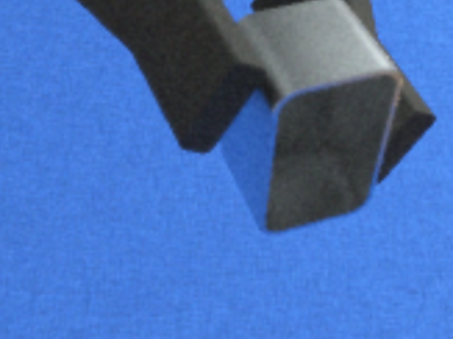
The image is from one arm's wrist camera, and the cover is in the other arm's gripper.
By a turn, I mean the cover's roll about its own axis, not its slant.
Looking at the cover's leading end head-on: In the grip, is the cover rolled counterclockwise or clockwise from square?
Counterclockwise
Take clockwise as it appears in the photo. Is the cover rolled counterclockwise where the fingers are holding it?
Yes
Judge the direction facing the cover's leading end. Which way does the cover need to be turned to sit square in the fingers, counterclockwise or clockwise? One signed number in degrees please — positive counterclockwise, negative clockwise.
-31
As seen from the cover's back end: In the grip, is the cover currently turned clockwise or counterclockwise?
Clockwise
